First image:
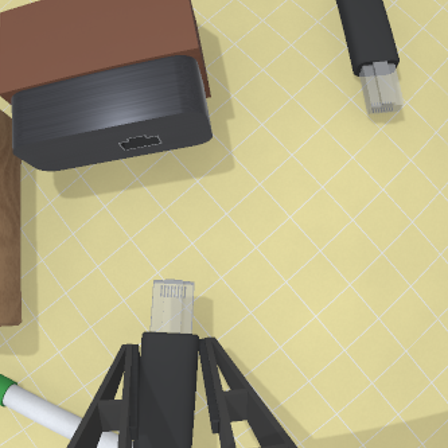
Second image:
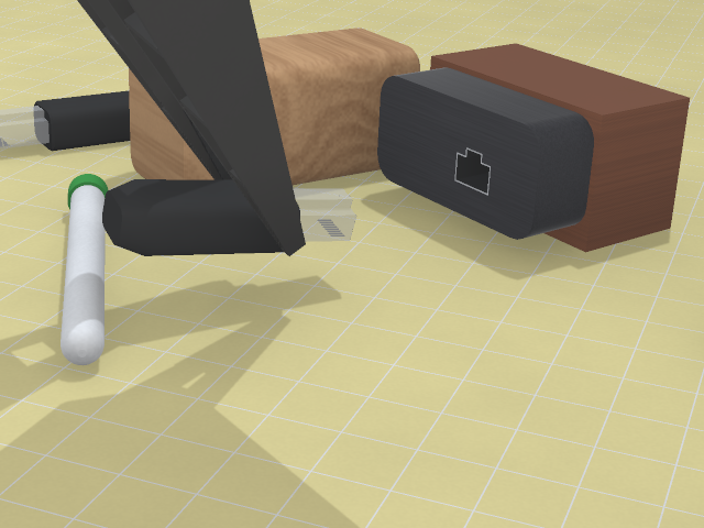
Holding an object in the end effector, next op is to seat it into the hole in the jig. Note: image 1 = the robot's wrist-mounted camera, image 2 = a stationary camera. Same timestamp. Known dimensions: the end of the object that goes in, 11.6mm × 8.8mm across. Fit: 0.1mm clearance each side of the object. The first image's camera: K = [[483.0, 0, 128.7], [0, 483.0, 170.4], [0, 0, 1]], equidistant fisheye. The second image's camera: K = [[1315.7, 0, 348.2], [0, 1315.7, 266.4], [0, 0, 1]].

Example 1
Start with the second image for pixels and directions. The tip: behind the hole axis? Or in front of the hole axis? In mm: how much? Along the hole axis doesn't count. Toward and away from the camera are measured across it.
3.9 mm in front
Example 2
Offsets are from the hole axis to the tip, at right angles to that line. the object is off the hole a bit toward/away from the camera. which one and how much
toward, 3.9 mm
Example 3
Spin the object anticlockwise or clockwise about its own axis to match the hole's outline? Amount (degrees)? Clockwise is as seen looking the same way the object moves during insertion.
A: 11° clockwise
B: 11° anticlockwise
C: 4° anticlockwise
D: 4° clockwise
B
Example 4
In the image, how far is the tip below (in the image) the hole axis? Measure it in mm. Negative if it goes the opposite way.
2.9
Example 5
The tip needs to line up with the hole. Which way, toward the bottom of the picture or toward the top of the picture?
up
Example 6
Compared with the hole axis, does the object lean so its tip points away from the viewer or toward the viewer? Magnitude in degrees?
5° toward
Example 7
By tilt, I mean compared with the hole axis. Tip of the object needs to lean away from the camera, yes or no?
Yes
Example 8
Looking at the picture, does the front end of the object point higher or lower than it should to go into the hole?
lower
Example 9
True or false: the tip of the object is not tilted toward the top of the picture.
True
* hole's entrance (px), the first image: [140, 143]
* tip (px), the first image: [173, 282]
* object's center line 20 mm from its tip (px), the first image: [169, 351]
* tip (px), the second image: [342, 215]
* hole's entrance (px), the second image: [472, 173]
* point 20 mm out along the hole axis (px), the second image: [409, 187]
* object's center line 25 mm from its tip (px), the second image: [242, 216]
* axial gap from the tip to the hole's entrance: 43.5 mm
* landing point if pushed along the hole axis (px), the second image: [485, 182]
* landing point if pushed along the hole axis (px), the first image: [156, 141]
